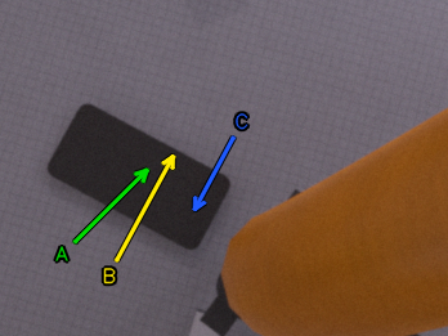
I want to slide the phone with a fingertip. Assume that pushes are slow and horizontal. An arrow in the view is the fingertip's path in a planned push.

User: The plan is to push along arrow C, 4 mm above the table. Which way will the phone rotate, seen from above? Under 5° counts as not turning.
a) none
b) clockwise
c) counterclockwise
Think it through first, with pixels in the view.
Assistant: The push goes from (233, 137) to (194, 209).
In the view, it goes mostly down.
The center of mass is at (139, 176).
The push's line passes right of the center of mass.
Pushing down, right of the center of mass, turns it clockwise.
Answer: b
